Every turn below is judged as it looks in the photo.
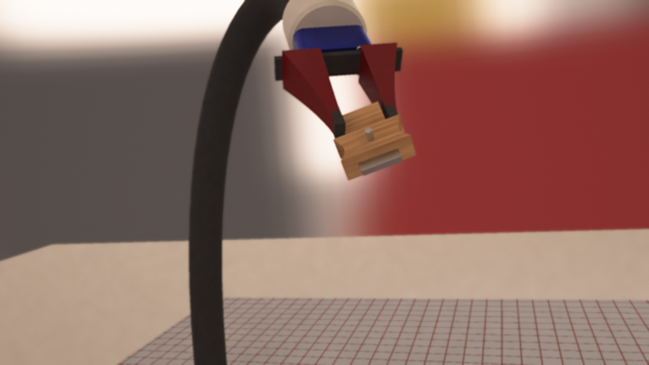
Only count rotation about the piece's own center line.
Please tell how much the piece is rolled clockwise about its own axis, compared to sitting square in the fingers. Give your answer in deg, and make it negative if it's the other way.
-19
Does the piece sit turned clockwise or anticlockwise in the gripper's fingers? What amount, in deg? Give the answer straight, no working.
anticlockwise, 19°
